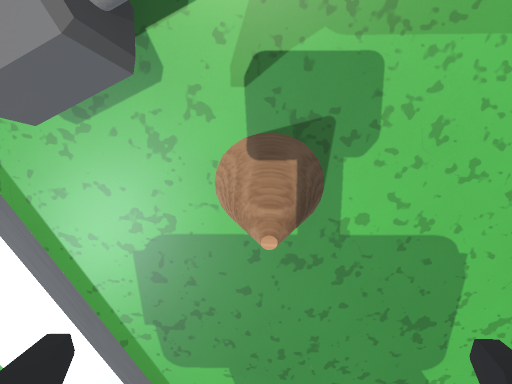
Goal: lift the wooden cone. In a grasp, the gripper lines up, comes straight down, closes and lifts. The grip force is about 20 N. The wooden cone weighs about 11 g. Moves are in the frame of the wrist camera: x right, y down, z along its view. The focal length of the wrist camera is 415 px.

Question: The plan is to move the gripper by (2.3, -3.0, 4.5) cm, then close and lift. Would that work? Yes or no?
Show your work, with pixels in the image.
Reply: Open fingertips: (201, 202) and (471, 203)
Their height above the table: 1.8 cm
Way in: clear.
The fingers overlap it by 2.1 cm from their tips.
Width at the pads: 2.4 cm
Once gripped, the pads press on it about 25° from head-on.
Weight: about 11 g
Center of mass: (269, 198), 0.2 cm horizontally from the middle of where it's gripped
The pads can hold that.
Answer: Yes

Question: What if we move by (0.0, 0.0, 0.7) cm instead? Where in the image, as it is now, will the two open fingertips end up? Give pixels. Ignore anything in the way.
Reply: (86, 331) and (455, 335)

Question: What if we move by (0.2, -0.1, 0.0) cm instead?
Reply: (81, 337) and (480, 342)
